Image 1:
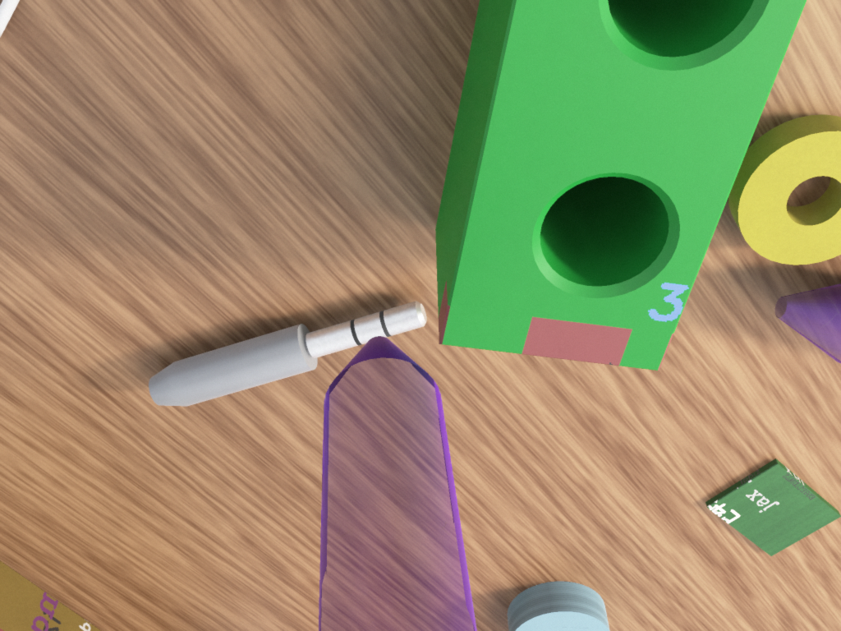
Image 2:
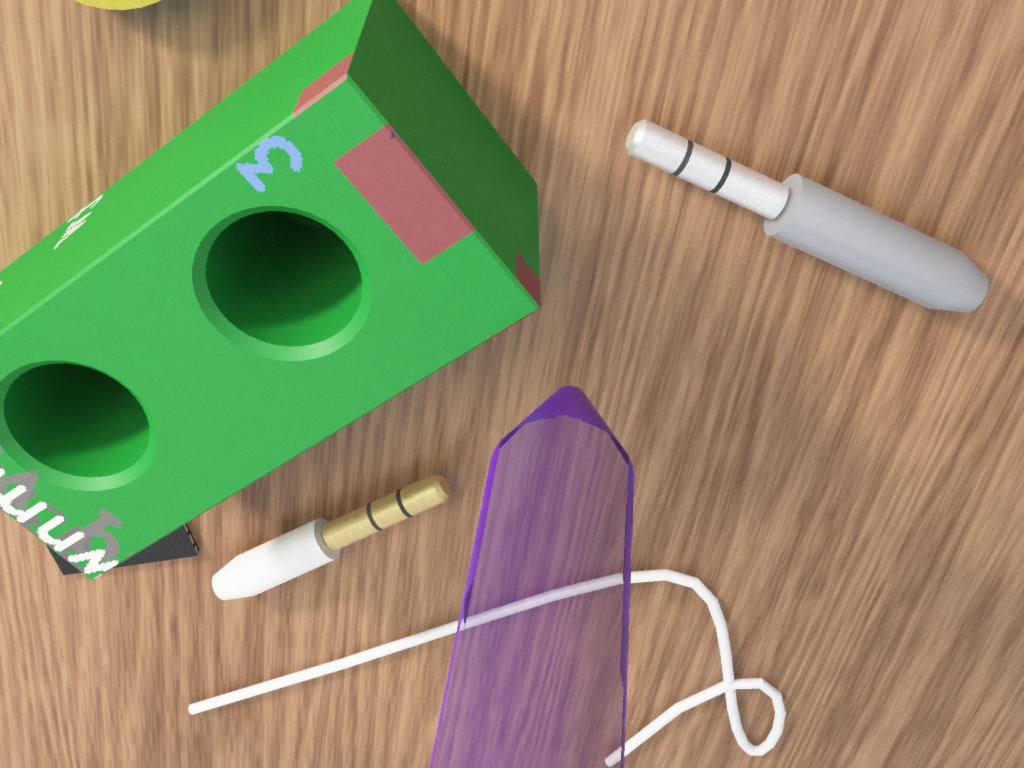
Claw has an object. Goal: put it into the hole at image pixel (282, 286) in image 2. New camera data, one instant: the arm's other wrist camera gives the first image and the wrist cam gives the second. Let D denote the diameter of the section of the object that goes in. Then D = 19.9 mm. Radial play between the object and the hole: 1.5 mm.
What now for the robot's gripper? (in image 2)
Swing the object's tail end 6° to the right, pivoting on its leading end. Shift the object 43.9 mm to the left and 9.1 mm nearer to the camera. Then push it straight in.
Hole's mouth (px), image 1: [605, 238]
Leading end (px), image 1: [379, 347]
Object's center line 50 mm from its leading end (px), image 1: [392, 547]
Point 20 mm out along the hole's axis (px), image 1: [625, 304]
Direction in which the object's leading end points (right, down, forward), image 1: [-0.07, -0.53, 0.85]
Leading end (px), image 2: [570, 399]
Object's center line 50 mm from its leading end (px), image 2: [540, 658]
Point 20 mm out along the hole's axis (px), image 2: [256, 363]
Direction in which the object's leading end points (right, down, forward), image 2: [0.11, -0.58, 0.81]
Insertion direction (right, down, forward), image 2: [0.01, -0.58, 0.82]
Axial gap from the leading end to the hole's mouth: 6.6 mm
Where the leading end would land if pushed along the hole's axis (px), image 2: [568, 373]
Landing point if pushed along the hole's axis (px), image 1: [380, 325]

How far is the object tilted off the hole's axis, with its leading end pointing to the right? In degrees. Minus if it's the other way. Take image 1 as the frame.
-5

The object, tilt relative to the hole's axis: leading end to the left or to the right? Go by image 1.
Left
